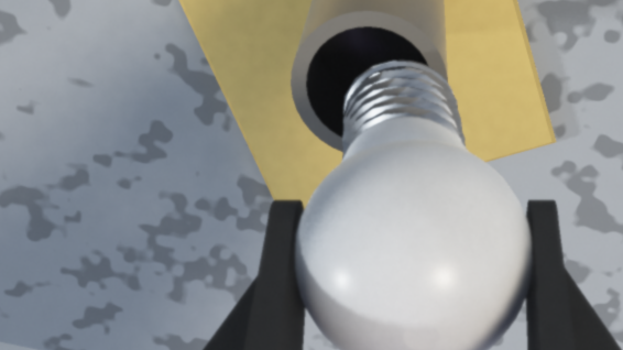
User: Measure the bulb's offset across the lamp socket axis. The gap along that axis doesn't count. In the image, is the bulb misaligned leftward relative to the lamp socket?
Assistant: No

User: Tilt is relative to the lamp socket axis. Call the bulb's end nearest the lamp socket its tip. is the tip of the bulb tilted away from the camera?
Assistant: no

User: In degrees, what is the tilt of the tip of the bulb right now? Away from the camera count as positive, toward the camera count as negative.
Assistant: -4°

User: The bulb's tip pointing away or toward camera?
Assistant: toward

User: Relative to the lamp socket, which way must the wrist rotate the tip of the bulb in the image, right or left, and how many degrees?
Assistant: Right, 4 degrees

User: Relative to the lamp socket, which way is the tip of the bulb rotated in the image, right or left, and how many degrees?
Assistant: Left, 4 degrees

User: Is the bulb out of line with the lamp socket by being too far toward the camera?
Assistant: No

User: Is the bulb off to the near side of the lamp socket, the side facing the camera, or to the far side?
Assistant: far

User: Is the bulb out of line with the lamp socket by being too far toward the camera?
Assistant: No
